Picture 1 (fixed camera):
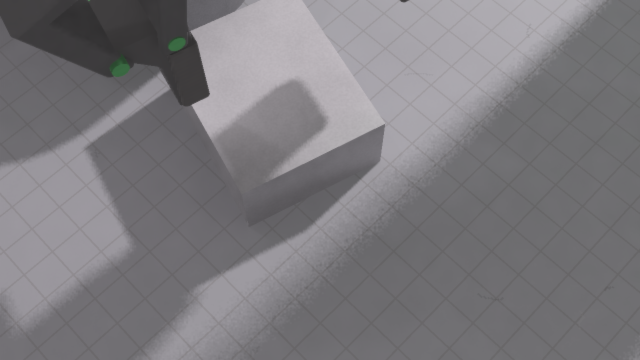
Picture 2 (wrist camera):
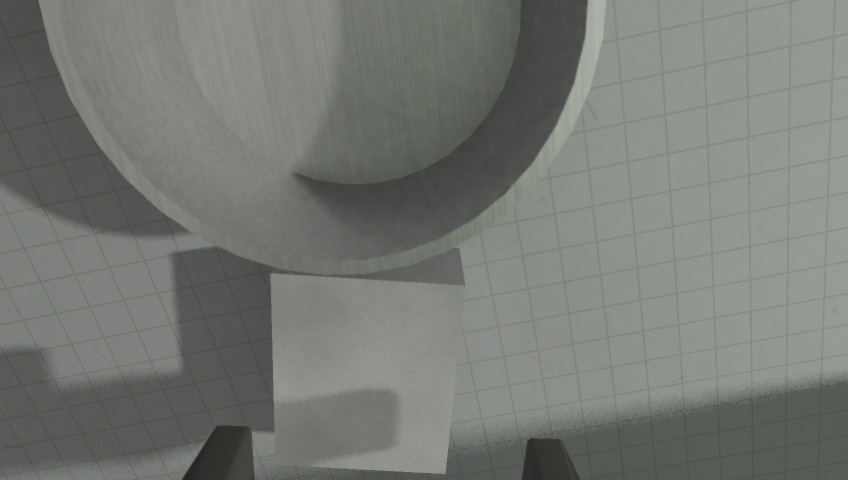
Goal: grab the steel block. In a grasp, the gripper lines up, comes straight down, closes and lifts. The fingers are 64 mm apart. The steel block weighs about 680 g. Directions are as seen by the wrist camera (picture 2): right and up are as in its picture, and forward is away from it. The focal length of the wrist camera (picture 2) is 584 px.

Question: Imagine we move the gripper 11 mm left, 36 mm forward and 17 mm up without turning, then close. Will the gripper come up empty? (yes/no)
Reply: no
